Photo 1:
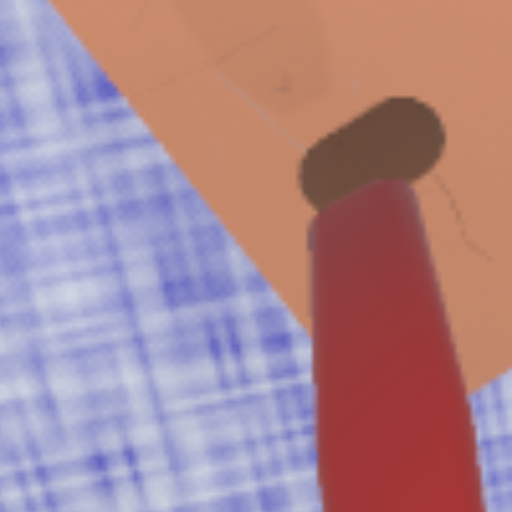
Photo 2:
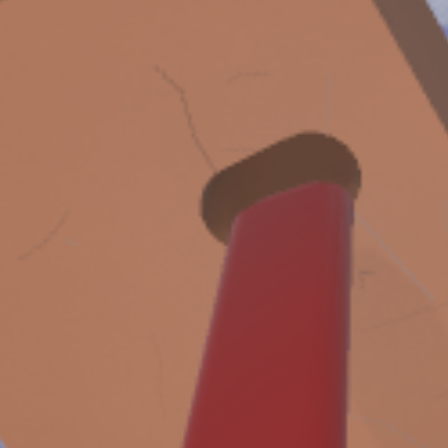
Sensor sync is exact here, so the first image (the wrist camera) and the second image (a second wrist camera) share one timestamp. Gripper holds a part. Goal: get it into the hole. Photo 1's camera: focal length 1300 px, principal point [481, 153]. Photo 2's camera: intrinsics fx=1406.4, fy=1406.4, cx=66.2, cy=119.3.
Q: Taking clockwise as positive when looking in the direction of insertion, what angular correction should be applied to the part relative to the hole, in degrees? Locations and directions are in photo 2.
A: -7°
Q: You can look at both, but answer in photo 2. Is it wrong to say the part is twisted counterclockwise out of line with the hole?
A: Yes
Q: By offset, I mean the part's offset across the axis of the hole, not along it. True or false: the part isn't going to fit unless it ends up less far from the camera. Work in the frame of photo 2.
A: False
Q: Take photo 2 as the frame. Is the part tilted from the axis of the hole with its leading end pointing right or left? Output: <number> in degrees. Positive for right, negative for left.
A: 0
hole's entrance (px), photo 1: [371, 158]
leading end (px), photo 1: [360, 201]
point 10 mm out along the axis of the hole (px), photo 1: [377, 188]
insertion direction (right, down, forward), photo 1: [-0.14, -0.32, 0.94]
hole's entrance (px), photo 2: [279, 193]
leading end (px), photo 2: [294, 201]
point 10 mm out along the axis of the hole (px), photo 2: [273, 233]
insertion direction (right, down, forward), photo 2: [0.20, -0.35, 0.92]
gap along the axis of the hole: 7.3 mm
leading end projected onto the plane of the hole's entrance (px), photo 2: [297, 173]
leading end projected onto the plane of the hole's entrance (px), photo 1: [356, 178]
